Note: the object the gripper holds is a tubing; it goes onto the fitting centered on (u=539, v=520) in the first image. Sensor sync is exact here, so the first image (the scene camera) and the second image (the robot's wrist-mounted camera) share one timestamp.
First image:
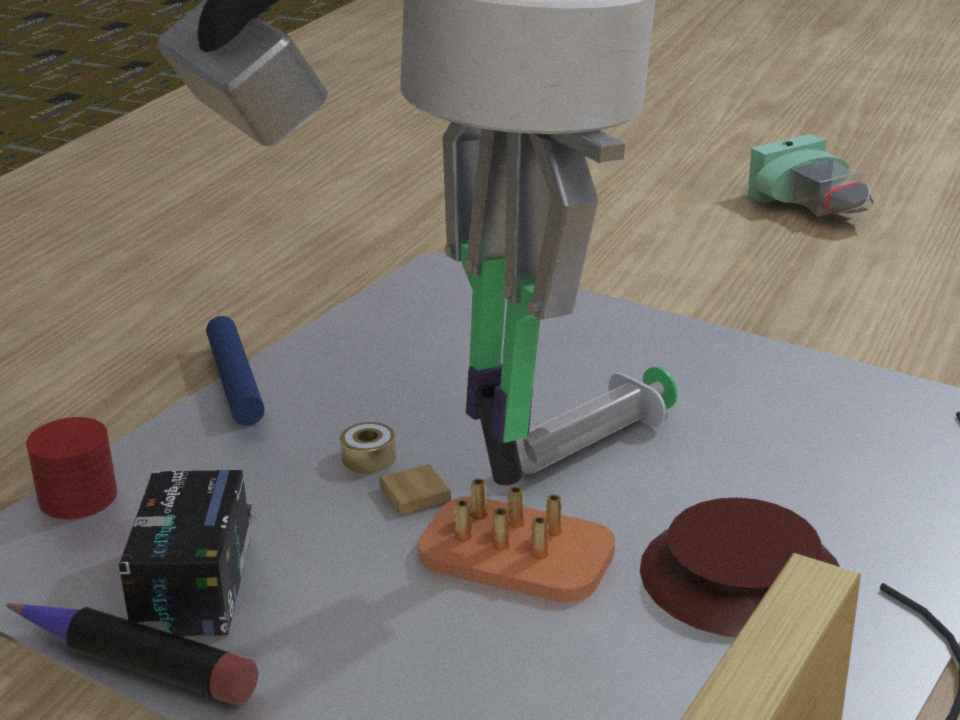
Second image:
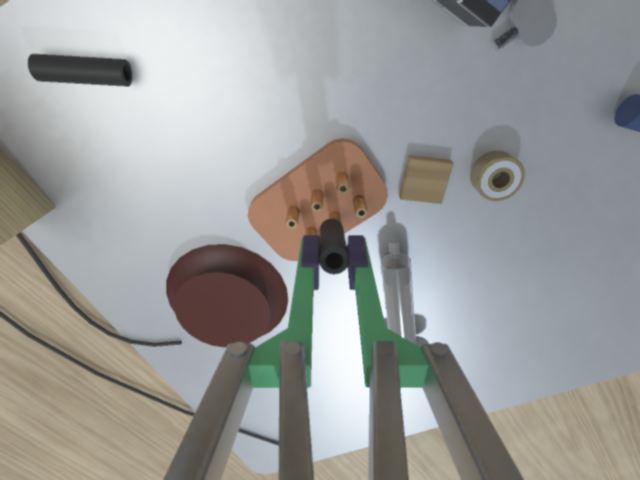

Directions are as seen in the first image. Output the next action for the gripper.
Swing the tubing's tail end 8.6° right and 5.2° farther from the camera, pivoting on its leading end. Shift the tubing 11.8 mm right and 15.8 mm closer to the camera. Then slide it straight on.
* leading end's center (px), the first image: (508, 476)
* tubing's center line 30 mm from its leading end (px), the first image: (494, 413)
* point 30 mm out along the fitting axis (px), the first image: (539, 452)
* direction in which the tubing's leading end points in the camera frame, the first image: [0.17, 0.82, 0.55]
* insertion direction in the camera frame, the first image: [0.02, 0.88, 0.48]
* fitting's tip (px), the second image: (291, 224)
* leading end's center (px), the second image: (331, 229)
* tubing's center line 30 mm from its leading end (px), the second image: (333, 251)
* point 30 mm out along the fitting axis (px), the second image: (286, 255)
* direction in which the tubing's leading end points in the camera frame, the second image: [0.00, -0.34, 0.94]
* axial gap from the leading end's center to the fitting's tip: 9.1 mm
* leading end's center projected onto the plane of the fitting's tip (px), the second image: (331, 221)
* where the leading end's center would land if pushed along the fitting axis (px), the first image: (508, 496)
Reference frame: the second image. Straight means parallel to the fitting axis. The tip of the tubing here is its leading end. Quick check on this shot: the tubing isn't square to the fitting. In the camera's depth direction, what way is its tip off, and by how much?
Away from the camera, 10.0°
